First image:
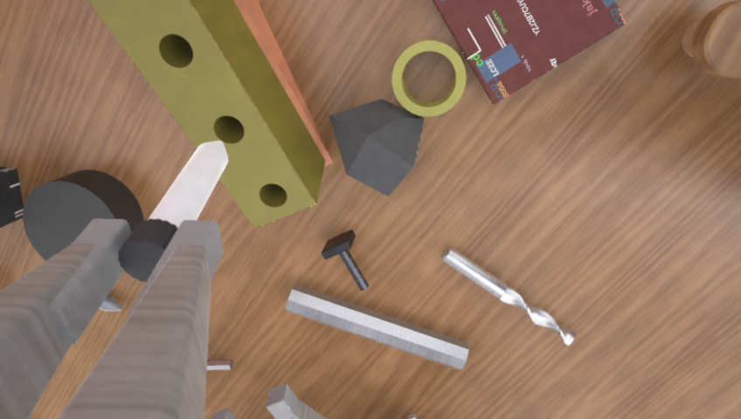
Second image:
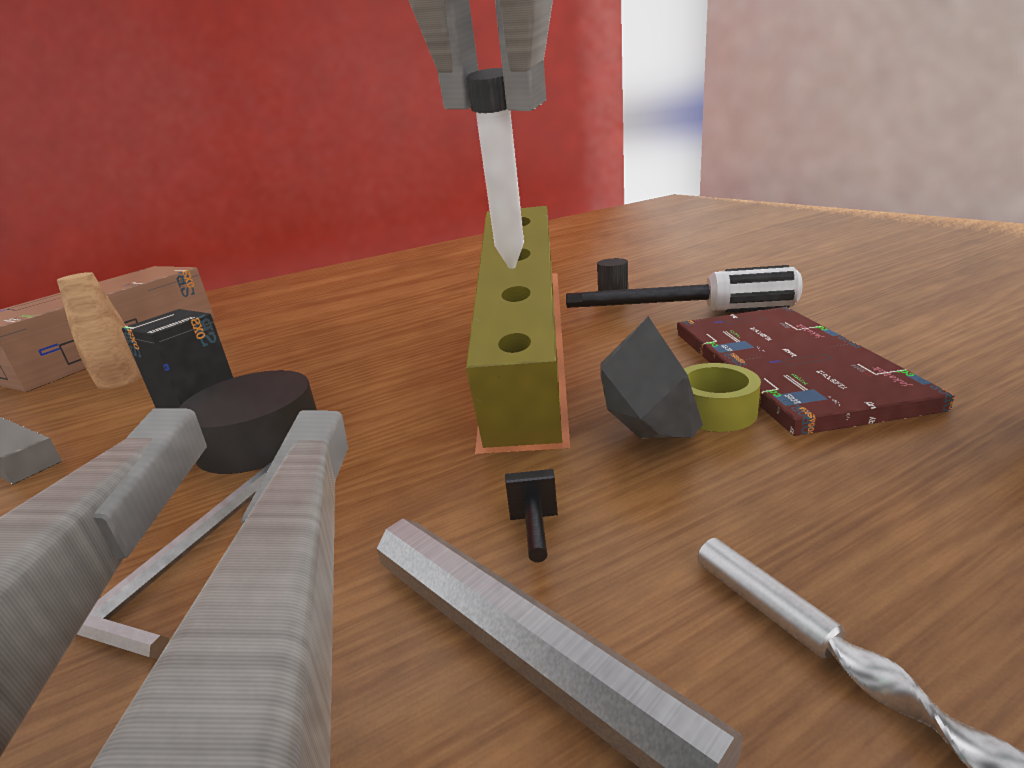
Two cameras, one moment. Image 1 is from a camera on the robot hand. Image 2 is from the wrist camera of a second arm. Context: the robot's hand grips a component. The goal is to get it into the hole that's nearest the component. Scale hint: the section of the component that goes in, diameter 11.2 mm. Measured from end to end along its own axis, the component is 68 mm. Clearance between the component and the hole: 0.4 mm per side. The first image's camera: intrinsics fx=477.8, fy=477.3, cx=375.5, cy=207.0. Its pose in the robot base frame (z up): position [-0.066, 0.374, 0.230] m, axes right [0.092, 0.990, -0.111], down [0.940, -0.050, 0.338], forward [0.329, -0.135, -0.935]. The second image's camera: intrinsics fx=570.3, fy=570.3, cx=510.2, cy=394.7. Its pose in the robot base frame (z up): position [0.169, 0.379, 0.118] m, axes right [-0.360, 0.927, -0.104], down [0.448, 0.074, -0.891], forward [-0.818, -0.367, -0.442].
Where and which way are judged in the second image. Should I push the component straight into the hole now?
Yes. It's lined up and straight, so push it straight in.
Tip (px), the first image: (219, 143)
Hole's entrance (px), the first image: (229, 129)
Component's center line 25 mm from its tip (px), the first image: (198, 177)
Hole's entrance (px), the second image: (516, 293)
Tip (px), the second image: (512, 266)
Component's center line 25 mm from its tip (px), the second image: (504, 205)
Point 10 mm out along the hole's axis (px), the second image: (513, 271)
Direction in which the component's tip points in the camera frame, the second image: [0.11, 0.74, 0.66]
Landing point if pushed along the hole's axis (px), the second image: (515, 293)
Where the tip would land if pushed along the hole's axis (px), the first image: (228, 130)
